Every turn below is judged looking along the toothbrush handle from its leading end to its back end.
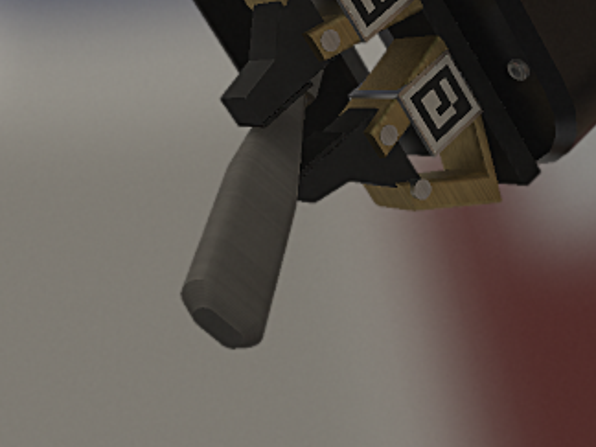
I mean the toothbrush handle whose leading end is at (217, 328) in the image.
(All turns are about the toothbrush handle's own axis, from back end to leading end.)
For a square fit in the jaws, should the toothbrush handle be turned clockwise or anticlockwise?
clockwise
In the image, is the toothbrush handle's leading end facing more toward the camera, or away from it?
toward
